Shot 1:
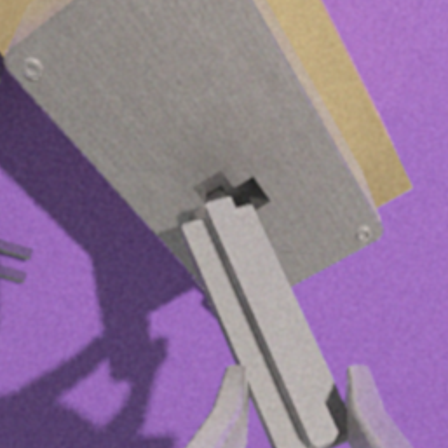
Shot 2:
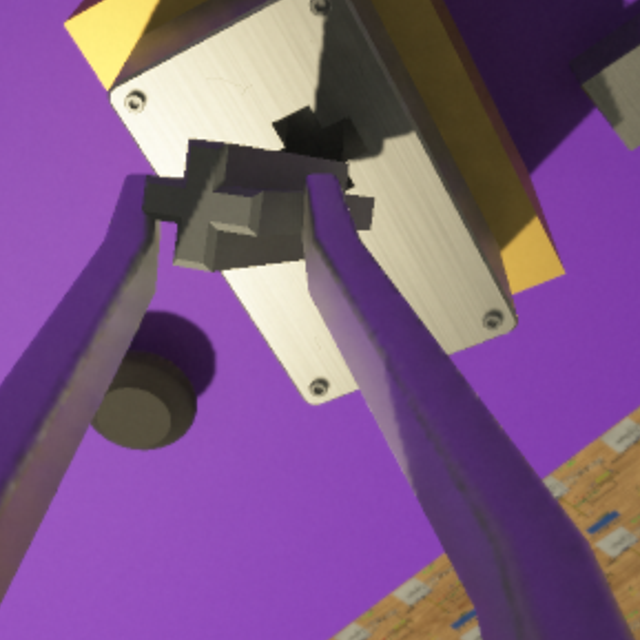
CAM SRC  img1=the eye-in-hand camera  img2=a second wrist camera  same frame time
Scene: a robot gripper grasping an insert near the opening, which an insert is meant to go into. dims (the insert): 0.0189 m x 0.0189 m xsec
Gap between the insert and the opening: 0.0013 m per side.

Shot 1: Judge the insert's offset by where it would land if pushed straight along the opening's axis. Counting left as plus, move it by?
-3.9 mm
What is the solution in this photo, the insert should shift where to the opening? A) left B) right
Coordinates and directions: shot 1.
B
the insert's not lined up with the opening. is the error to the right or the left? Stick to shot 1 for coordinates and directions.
to the left
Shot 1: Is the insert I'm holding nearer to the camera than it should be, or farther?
It's nearer than it should be.
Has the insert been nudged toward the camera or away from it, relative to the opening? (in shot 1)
Toward it
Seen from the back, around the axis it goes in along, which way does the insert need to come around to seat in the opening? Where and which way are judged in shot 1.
Counterclockwise
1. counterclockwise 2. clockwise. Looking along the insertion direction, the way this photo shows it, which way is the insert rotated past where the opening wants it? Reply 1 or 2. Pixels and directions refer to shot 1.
2
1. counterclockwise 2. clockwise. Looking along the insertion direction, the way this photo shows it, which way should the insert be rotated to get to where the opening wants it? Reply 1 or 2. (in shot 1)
1
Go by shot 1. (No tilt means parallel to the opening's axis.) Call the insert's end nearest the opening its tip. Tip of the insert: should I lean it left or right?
Right.
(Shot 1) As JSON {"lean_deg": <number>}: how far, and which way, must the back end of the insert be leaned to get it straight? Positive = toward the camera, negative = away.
{"lean_deg": 27}
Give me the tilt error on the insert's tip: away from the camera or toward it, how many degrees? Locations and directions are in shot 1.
Toward the camera, 27°
